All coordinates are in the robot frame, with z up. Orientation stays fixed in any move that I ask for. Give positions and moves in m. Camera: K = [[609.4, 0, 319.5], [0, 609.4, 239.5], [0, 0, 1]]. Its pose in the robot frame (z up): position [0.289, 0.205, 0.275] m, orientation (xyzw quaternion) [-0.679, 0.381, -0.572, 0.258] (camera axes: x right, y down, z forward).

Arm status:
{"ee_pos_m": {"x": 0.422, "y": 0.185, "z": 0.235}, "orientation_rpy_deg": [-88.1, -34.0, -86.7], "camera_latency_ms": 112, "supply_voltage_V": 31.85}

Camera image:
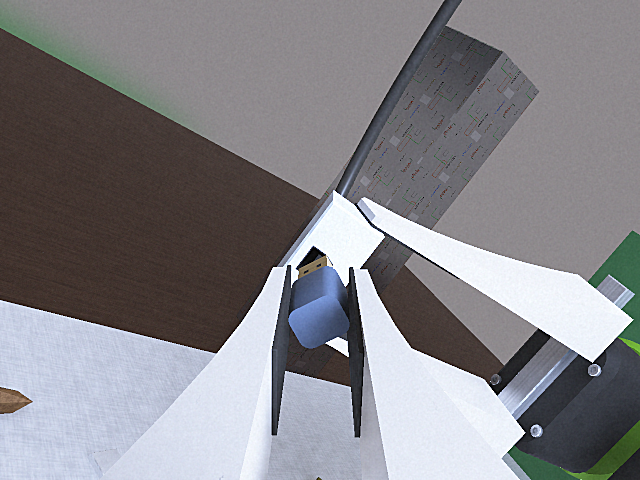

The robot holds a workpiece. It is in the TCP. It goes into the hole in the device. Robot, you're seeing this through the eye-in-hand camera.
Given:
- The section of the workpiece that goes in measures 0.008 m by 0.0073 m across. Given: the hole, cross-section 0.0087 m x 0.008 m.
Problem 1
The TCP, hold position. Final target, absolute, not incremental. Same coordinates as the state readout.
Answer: {"x": 0.422, "y": 0.185, "z": 0.235}
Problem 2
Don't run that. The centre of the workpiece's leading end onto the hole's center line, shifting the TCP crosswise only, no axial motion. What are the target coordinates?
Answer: {"x": 0.422, "y": 0.183, "z": 0.228}
